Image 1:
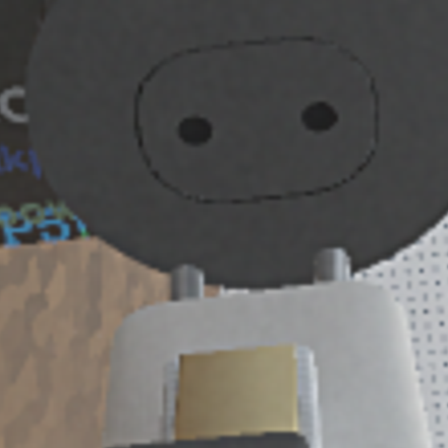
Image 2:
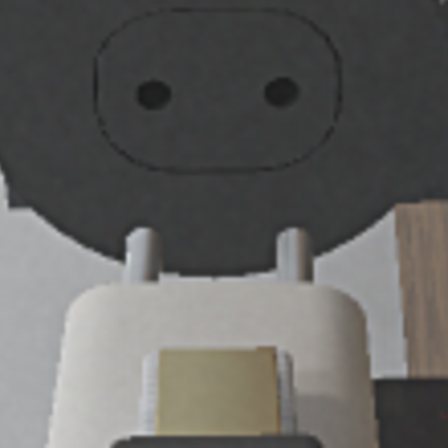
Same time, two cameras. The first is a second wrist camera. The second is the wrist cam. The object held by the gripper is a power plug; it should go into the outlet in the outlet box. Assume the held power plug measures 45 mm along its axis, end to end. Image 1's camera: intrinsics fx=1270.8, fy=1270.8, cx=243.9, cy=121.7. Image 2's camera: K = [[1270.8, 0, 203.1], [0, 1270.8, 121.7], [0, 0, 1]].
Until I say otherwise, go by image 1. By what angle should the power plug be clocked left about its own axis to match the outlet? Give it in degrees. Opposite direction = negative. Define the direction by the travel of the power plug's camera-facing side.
0
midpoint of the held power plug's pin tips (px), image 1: (258, 267)
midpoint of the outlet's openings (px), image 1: (256, 124)
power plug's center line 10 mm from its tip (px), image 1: (260, 317)
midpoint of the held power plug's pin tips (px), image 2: (220, 238)
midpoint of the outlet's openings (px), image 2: (217, 94)
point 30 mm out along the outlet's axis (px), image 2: (219, 224)
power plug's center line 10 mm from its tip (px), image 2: (218, 295)
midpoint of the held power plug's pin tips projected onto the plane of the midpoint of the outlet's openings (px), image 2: (217, 95)
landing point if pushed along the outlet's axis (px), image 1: (256, 123)
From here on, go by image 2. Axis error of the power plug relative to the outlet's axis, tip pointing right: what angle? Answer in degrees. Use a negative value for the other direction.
2
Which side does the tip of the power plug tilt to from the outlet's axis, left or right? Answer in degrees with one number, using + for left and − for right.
-2
